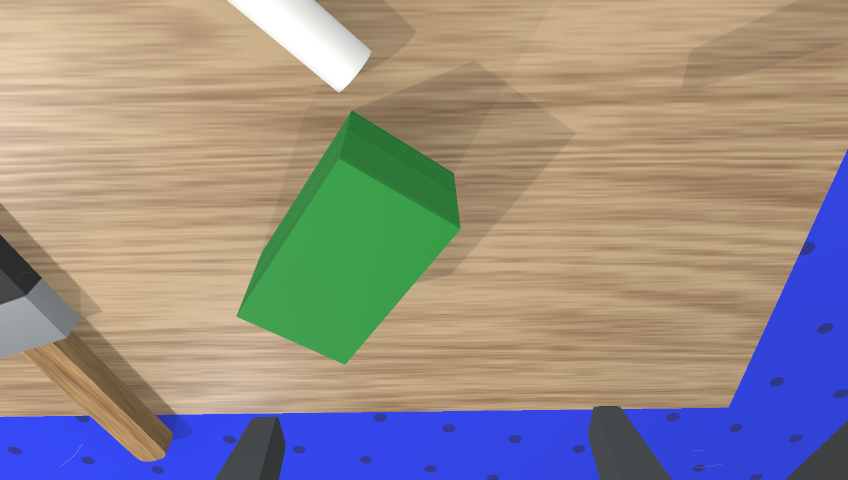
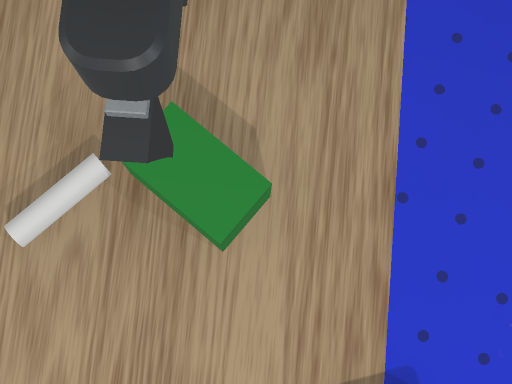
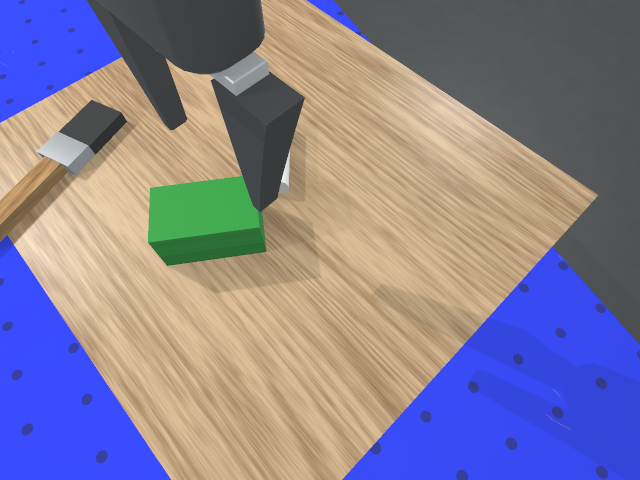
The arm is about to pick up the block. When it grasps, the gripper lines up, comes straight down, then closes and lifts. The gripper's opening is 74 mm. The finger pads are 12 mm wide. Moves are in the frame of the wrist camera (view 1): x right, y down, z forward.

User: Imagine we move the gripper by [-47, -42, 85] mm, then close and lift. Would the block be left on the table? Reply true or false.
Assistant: true

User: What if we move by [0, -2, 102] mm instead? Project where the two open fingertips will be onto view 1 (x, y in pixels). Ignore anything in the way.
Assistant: [343, 342] and [518, 336]
